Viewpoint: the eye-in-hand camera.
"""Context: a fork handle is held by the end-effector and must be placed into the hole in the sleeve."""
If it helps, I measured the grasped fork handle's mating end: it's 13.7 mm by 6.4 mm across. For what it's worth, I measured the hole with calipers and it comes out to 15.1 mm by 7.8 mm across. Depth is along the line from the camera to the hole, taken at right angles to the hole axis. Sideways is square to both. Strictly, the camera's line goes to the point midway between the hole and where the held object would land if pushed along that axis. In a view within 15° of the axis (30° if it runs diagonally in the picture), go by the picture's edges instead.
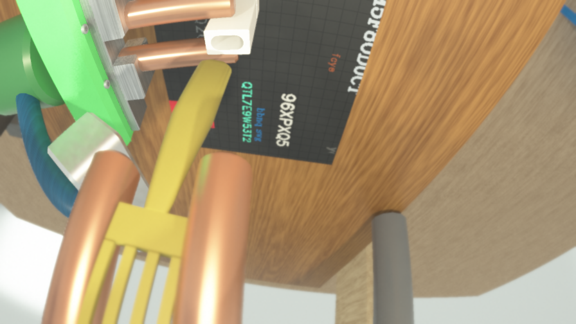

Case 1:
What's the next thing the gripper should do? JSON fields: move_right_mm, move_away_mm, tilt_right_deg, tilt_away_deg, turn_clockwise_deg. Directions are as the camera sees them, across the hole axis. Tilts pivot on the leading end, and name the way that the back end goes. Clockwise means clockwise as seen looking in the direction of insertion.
{"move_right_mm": 1.2, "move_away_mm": -1.4, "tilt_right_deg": 4, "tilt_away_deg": 6, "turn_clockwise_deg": -13}
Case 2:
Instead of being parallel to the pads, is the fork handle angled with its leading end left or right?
right
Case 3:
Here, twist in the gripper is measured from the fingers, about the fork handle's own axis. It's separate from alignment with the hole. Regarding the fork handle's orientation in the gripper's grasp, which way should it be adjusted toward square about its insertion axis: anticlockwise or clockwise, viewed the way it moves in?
Anticlockwise
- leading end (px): [217, 64]
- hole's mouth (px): [227, 42]
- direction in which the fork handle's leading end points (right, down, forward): [0.03, -0.72, 0.70]
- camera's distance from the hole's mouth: 13.8 cm
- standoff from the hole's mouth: 16.1 mm
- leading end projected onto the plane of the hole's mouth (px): [223, 44]
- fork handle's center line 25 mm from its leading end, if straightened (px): [204, 105]
